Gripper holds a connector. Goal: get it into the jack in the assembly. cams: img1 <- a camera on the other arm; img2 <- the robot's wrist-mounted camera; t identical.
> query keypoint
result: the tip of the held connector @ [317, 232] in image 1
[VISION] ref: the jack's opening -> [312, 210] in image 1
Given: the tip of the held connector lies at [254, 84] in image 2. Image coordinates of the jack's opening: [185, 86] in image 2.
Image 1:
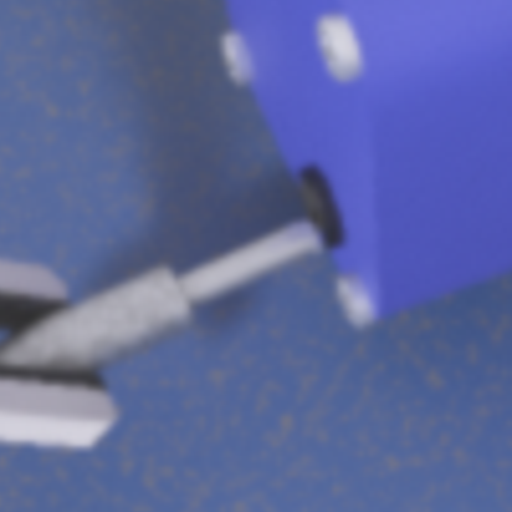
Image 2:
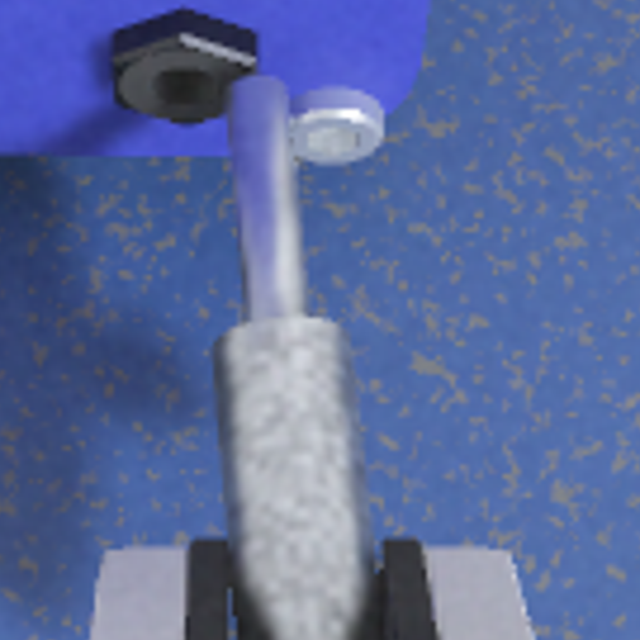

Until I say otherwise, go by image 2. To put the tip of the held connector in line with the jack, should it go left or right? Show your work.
Tip at [254, 84], jack at [185, 86]
Gap along the axis ≈ 1.0 mm
Pushed straight in, it lands at [254, 71]
Its miss has a component of 69.5 px right
Scale that way ≈ 15.8 px/mm
Offset = 69.5 / 15.8 = 4.4 mm
=> Left
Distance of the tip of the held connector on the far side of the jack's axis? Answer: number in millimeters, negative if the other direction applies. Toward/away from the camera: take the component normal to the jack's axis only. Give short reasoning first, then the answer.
Image 2: tip at [254, 84], jack at [185, 86]
Image 1: tip at [317, 232], jack at [312, 210]
Let g be the gap along the axis, d the offset away from image 2's camera, and s the offset to the right in image 2
s ≈ 4.4 mm
In image 2 it looks -0.2 mm out along the axis: 0.84 g + 0.54 d - 0.01 s = -0.2
In image 1 it looks 2.7 mm across the axis (down is positive): 0.53 d + 0.85 s = 2.7
Solving: g = 1.1 mm, d = -2.0 mm
=> -2.0
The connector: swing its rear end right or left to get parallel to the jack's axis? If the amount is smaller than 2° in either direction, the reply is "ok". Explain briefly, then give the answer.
Tip at [254, 84]
30 mm back along its center line: [300, 539]
If it were straight, that would be at [251, 537]
The difference has a component of 49.1 px right
At about 17.81 px/mm, that's 49.1 / 17.81 = 2.8 mm
Its rear end leans asin(2.8 / 30) = 5° that way, so its tip points left
=> Left
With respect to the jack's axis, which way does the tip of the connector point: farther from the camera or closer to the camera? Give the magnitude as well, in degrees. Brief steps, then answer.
If it were straight, the connector would be seen about 57° from end-on
It's seen about 59° from end-on
Its rear end leans 59 - 57 = 2° farther from the camera, so its tip points closer to the camera
=> Closer, 2°
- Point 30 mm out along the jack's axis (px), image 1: [74, 293]
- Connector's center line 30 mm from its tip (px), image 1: [84, 340]
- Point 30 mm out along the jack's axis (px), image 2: [174, 531]
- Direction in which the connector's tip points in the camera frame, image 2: [-0.08, -0.90, 0.44]
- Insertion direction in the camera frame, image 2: [0.01, -0.89, 0.46]
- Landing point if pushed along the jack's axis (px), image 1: [325, 230]
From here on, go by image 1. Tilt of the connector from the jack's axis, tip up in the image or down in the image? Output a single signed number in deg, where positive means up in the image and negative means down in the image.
5
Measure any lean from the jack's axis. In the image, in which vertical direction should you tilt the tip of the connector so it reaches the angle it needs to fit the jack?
Down
